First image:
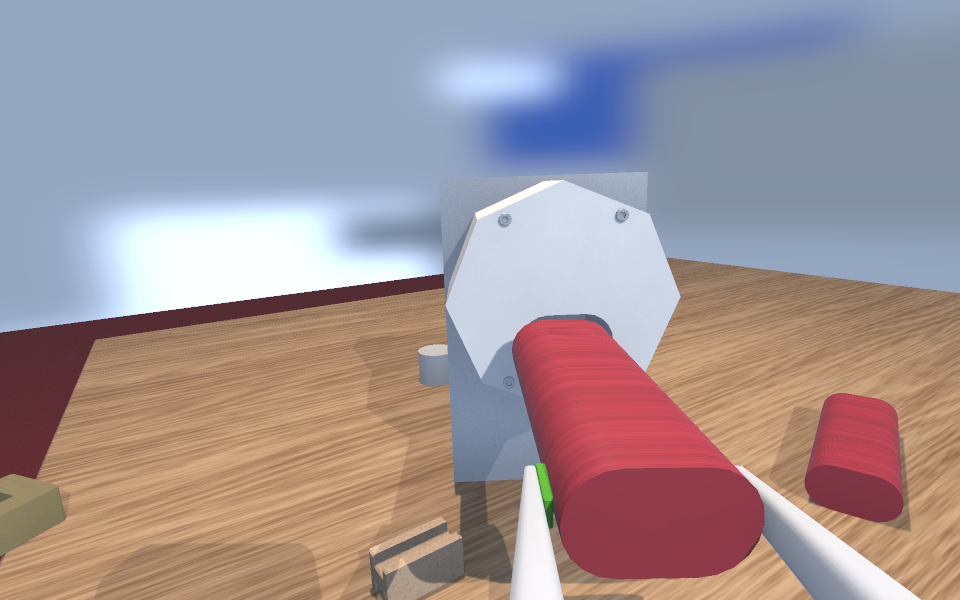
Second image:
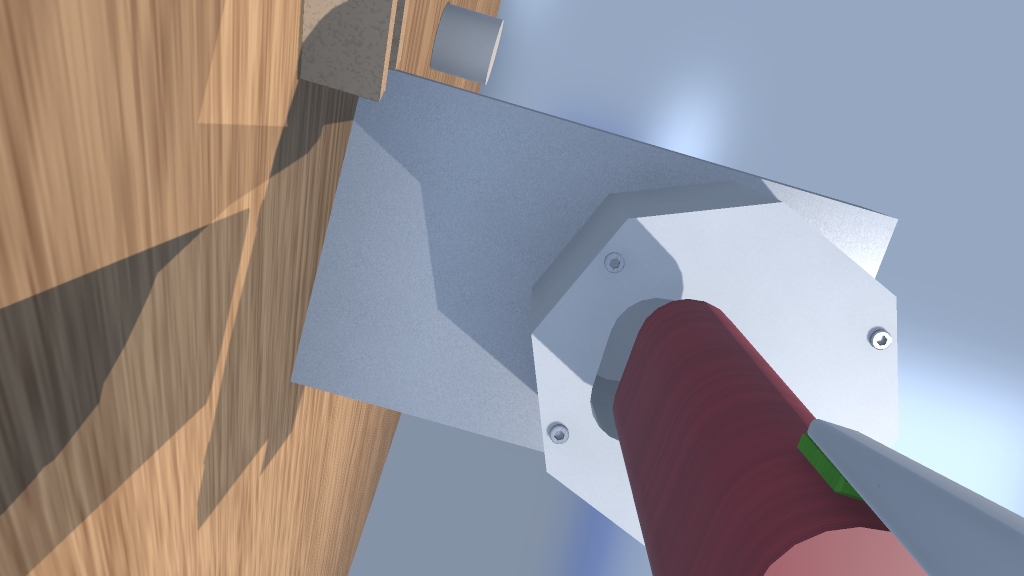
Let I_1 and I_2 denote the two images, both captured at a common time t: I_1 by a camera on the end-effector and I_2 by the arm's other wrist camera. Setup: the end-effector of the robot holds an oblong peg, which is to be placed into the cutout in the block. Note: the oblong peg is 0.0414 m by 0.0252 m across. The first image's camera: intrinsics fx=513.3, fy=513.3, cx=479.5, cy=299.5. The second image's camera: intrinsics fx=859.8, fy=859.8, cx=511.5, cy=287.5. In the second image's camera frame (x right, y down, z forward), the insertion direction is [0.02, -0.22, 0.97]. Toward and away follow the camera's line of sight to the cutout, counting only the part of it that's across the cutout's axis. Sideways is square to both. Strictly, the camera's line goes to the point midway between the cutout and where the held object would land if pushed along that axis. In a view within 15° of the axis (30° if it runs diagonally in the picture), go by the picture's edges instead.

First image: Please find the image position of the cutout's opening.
(566, 342)
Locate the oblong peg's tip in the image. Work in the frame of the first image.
(561, 349)
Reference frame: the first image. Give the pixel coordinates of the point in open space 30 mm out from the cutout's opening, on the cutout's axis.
(581, 365)
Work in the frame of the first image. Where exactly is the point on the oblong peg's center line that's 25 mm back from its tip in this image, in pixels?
(574, 370)
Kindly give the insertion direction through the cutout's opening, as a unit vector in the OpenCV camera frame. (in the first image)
[-0.03, -0.22, 0.98]
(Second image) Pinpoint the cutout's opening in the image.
(647, 372)
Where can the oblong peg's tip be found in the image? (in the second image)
(674, 378)
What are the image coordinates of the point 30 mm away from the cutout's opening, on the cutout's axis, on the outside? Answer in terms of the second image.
(663, 413)
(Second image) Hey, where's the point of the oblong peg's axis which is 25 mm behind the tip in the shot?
(693, 415)
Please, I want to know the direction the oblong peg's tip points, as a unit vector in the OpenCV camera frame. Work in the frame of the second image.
[0.02, -0.22, 0.97]
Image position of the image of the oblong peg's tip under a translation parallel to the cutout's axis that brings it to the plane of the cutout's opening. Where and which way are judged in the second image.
(663, 356)
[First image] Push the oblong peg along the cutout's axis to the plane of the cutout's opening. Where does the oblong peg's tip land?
(554, 336)
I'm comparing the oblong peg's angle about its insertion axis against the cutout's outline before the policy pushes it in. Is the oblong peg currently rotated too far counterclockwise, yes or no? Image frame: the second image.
No.
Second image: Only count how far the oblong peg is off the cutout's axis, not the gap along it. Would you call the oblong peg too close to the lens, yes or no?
Yes
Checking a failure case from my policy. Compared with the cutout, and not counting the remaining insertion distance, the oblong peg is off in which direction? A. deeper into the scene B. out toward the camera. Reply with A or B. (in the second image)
B
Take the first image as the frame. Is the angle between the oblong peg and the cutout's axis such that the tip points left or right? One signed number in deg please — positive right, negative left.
0
